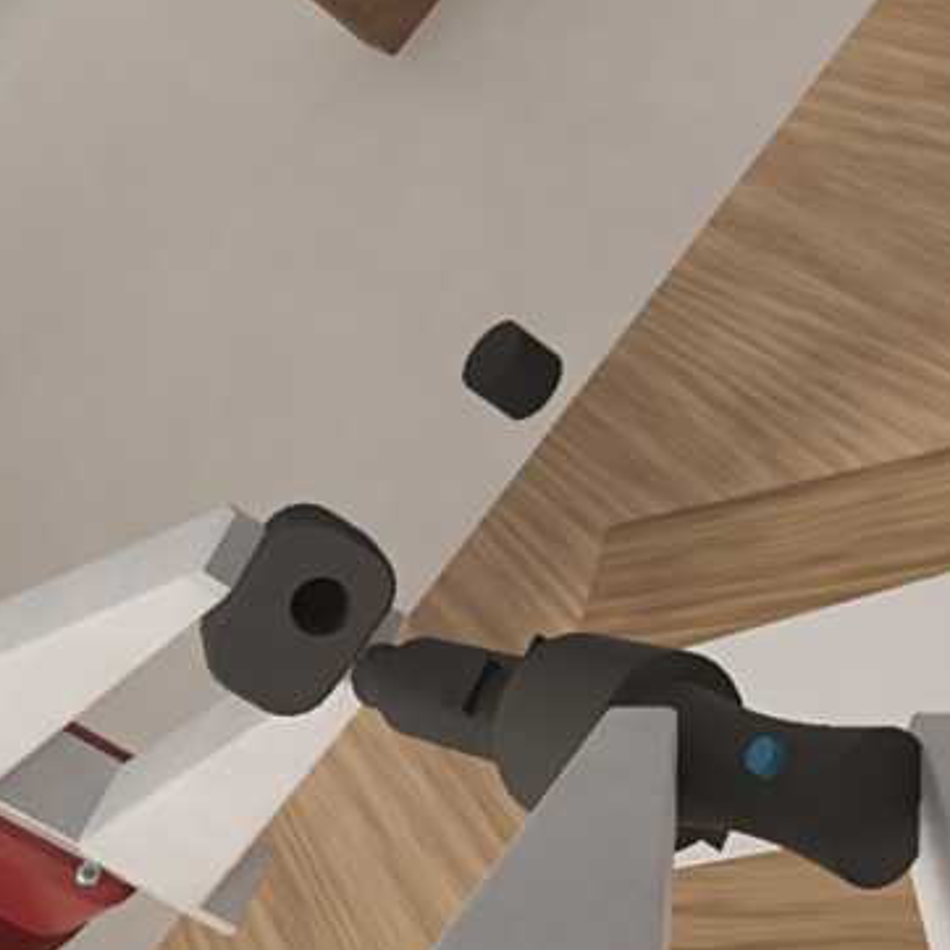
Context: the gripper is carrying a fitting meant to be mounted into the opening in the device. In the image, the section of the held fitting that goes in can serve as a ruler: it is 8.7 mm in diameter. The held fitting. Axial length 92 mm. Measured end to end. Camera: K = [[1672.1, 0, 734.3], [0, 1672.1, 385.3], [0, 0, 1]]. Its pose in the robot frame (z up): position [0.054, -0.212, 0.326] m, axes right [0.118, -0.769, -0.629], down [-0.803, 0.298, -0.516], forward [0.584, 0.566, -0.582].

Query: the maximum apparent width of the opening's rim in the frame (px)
63 px

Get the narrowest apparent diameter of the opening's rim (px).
58 px

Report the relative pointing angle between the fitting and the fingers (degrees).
41°

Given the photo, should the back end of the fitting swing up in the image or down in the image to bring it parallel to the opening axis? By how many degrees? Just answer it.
down, 4°

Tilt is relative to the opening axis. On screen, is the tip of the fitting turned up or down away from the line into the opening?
down

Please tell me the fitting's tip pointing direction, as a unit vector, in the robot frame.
[0.36, 0.93, -0.02]

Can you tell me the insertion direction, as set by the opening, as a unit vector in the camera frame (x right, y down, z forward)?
[-0.34, -0.10, 0.93]

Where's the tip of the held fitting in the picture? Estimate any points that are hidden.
(378, 675)

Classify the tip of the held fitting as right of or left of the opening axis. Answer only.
right

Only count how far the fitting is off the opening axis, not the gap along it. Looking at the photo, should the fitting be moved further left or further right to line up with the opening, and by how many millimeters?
Further left, 2.9 mm

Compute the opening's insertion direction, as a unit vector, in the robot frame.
[0.58, 0.76, -0.28]

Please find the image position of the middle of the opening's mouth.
(320, 606)

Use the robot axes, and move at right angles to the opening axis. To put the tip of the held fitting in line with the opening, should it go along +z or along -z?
+z

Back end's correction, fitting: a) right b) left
b

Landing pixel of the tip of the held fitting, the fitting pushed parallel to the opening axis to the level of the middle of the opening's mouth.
(339, 606)

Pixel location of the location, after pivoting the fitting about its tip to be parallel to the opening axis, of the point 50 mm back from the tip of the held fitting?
(448, 798)

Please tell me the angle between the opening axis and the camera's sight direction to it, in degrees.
14°

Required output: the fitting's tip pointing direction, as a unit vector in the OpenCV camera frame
[-0.66, 0.00, 0.75]
